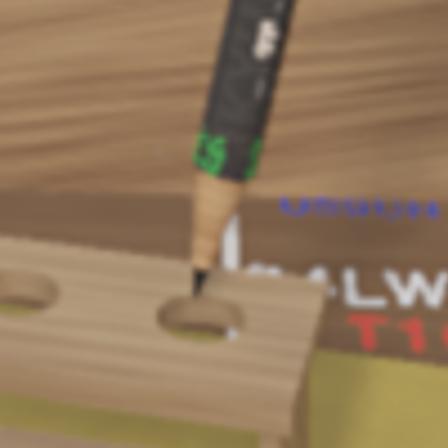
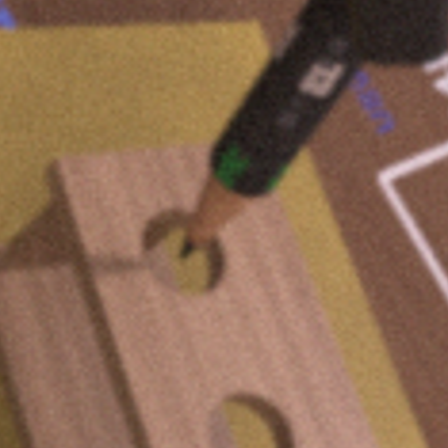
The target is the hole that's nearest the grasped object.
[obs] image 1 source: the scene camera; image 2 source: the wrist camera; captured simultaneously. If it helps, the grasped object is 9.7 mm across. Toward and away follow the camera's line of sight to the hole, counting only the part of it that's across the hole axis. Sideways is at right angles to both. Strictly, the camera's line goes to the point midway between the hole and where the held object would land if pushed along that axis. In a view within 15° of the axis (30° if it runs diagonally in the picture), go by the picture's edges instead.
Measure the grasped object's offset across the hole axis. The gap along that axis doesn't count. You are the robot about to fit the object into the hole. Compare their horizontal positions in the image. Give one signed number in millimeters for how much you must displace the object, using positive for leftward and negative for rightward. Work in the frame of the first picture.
-1.0 mm
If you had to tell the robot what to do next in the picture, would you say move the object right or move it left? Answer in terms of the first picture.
I'd say move it right.
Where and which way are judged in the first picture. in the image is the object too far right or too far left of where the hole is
too far left
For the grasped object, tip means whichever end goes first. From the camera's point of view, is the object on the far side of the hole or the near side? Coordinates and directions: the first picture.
The far side
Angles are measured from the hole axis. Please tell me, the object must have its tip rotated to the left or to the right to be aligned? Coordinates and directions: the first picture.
To the right.
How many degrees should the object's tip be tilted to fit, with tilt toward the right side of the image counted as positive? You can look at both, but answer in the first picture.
10°
